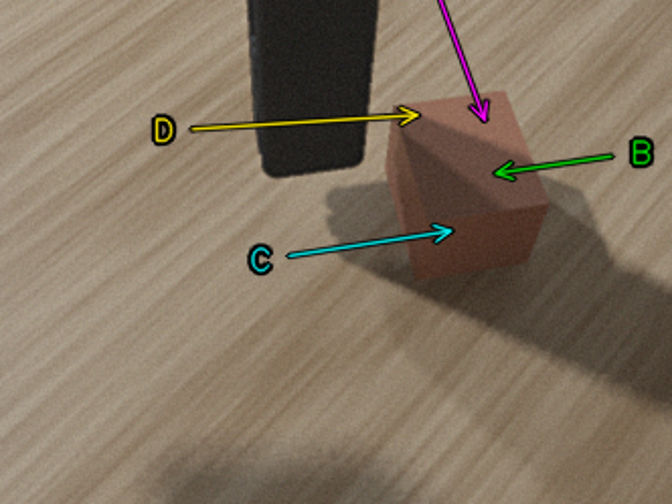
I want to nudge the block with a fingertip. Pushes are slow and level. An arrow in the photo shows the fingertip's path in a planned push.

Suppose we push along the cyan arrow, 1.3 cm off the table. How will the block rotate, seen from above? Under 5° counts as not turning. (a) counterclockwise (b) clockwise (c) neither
a
